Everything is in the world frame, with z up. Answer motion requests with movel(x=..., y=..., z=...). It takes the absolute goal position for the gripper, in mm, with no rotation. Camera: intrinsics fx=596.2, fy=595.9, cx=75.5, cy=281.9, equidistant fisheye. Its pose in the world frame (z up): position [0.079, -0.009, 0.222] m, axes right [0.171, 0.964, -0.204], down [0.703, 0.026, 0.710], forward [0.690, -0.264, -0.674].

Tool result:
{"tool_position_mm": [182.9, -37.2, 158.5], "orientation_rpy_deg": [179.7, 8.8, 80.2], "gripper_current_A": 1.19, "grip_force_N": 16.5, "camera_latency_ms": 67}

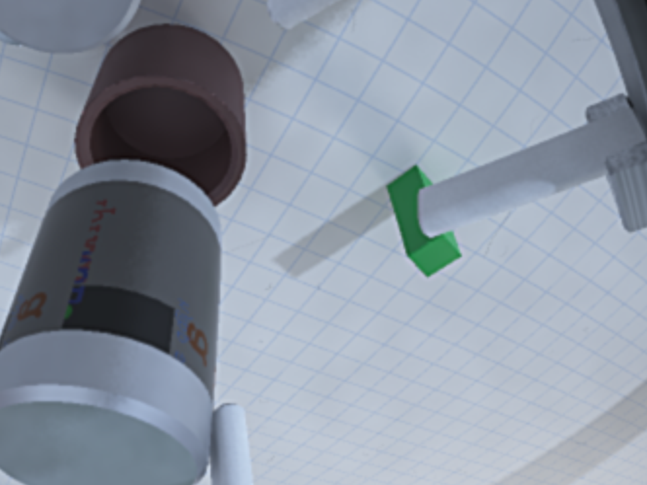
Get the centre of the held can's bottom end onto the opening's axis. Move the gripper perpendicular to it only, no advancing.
movel(x=192.1, y=-35.9, z=158.5)
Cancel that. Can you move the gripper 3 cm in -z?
movel(x=182.9, y=-37.2, z=128.5)
